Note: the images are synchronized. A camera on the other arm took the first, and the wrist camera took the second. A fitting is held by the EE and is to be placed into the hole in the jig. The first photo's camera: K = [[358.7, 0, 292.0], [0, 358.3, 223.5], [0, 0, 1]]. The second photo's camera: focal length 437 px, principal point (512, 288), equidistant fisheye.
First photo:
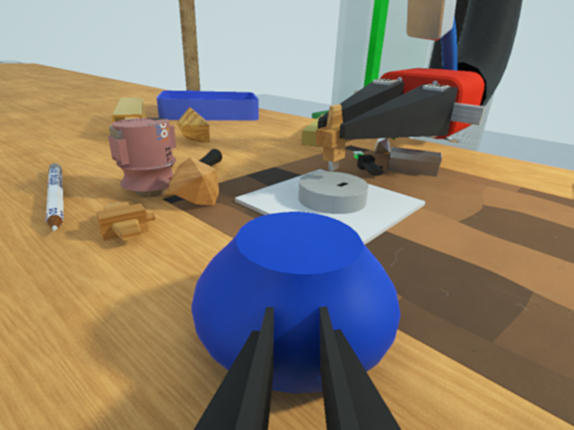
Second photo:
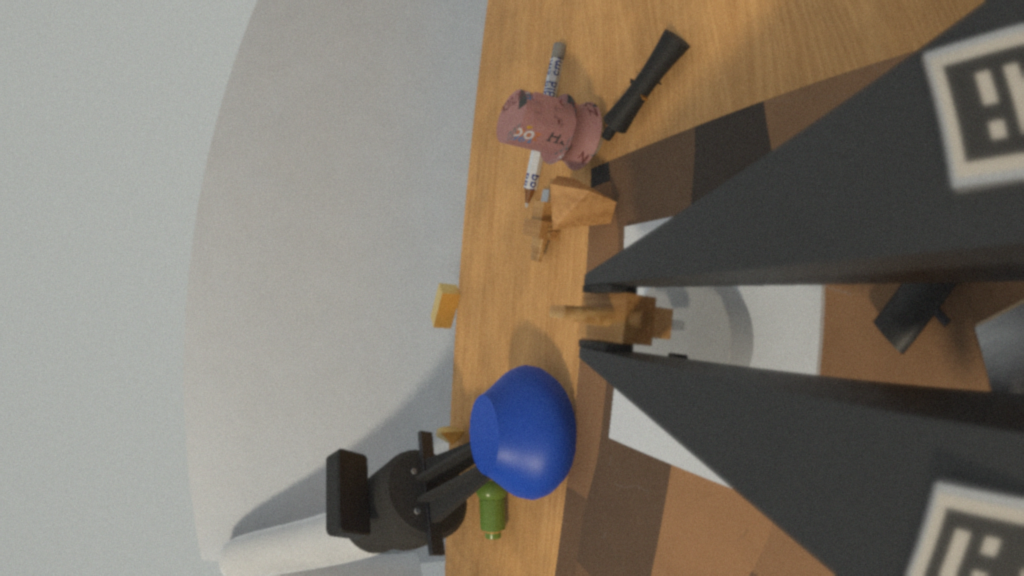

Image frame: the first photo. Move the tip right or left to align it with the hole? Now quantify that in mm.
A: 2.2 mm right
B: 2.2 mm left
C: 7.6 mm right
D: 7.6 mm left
C

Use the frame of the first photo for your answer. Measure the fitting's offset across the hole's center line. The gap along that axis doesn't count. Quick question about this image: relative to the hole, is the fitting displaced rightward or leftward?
It's displaced leftward.

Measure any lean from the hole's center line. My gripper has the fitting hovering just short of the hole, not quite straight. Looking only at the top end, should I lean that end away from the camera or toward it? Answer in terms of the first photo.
Away from the camera.

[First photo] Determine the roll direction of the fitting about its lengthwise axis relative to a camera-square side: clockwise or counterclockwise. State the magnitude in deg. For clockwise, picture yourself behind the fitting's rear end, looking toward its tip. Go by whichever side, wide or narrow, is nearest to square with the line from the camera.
Hard to tell from this view: somewhere between 58° clockwise and 19° clockwise. I'd look again from closer, or from another side.

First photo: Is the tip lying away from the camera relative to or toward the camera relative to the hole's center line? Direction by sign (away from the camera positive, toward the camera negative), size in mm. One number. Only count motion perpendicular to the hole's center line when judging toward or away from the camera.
11.1

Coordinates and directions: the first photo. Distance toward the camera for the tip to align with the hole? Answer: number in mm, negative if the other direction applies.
11.1

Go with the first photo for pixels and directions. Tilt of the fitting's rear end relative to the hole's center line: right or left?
left

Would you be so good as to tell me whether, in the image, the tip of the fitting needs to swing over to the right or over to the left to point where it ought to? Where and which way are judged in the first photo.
It needs to swing 4° over to the left.

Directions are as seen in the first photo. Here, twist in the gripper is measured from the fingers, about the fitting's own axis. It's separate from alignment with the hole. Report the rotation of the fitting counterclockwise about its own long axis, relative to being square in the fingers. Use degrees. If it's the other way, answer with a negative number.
0
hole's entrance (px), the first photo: (342, 184)
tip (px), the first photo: (333, 169)
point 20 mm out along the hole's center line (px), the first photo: (345, 157)
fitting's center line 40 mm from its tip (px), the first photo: (335, 114)
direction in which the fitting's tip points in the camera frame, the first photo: [0.03, 0.88, 0.47]
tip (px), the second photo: (675, 325)
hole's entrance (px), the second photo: (677, 360)
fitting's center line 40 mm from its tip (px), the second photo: (575, 313)
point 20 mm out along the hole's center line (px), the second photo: (636, 360)
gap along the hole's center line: 7.5 mm
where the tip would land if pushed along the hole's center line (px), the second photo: (690, 326)
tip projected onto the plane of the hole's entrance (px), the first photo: (332, 178)
